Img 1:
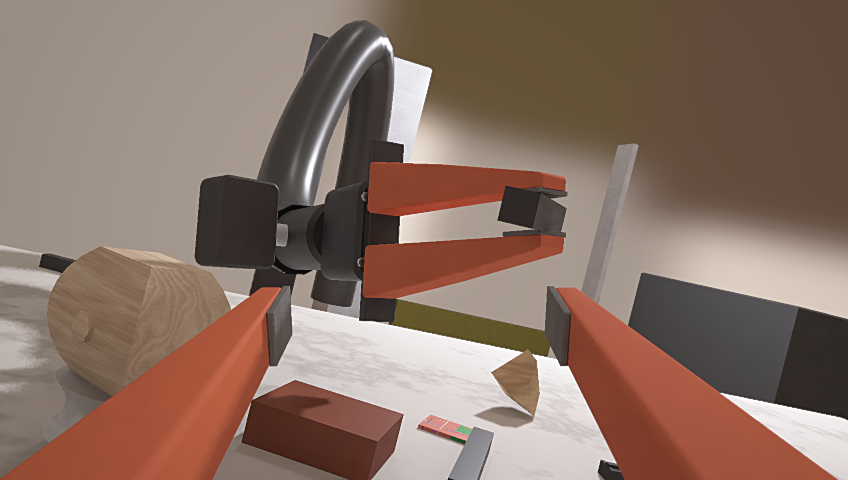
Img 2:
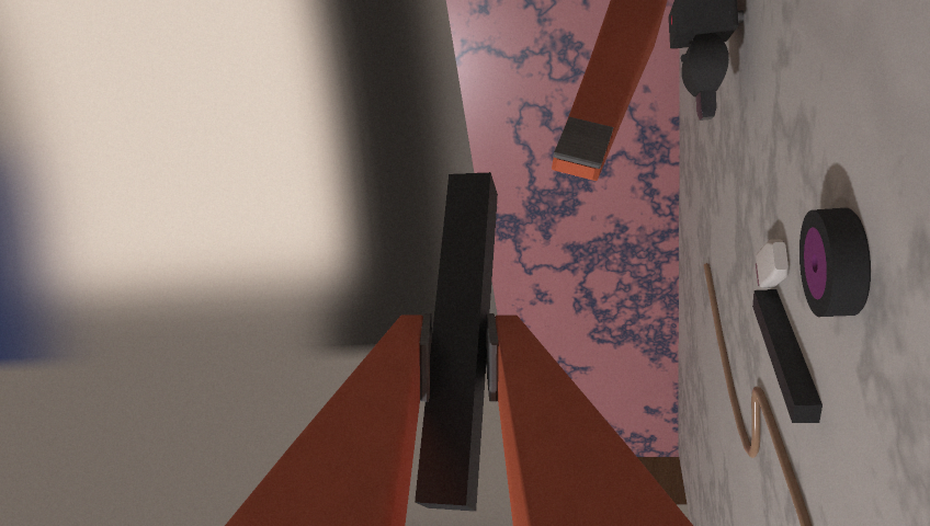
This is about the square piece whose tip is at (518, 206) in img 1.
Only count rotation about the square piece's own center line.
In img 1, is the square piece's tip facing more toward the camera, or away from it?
Toward
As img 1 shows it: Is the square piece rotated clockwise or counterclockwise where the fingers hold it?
Clockwise
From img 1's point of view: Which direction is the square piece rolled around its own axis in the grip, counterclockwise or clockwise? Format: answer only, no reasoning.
Clockwise
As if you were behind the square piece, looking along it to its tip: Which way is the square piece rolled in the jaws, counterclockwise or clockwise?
Counterclockwise
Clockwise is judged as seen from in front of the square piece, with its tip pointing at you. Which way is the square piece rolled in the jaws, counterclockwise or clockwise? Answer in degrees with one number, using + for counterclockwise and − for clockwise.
-12.2
